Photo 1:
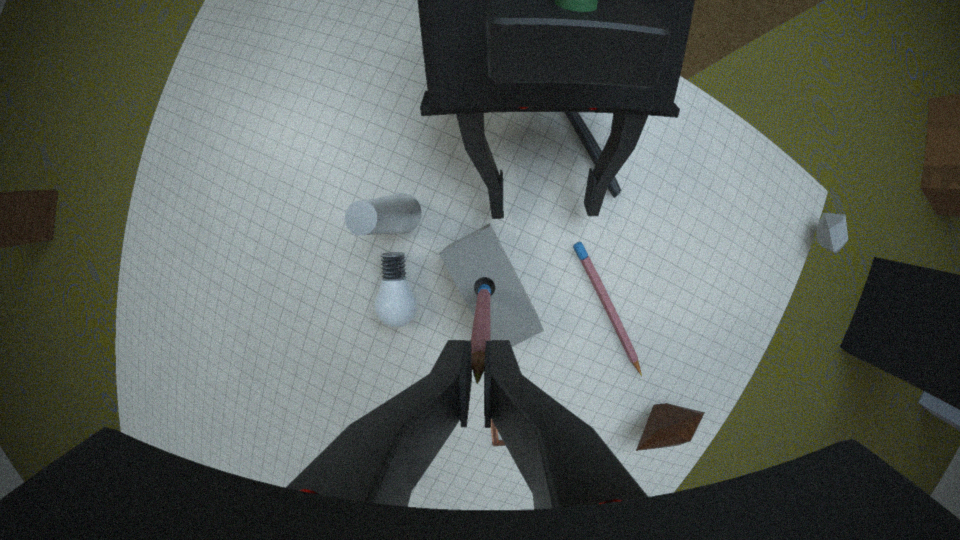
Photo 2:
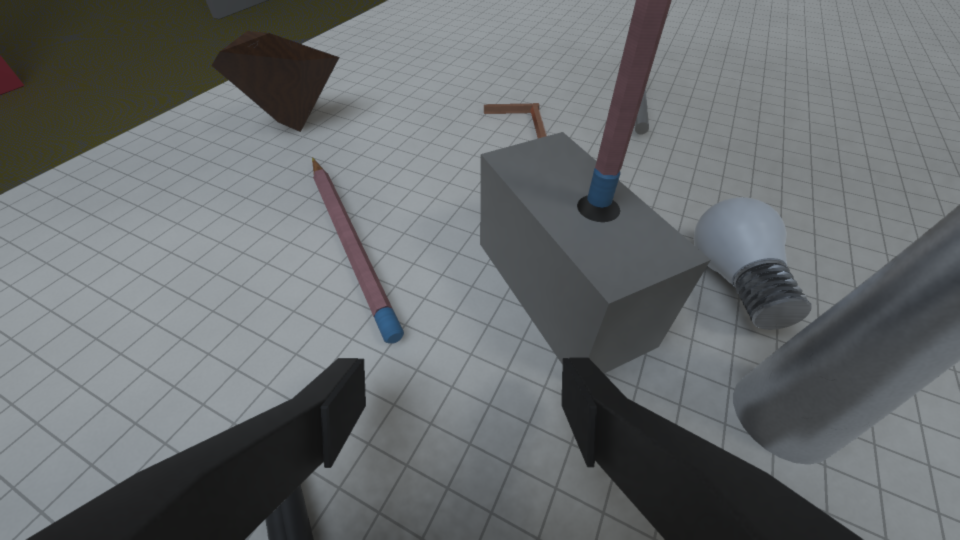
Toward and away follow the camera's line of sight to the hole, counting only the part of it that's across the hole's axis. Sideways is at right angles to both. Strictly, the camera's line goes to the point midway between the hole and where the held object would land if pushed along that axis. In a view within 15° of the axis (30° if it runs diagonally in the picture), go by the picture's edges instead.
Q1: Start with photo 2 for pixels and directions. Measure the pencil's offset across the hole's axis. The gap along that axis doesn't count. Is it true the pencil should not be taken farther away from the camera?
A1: Yes

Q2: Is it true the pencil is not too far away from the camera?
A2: No
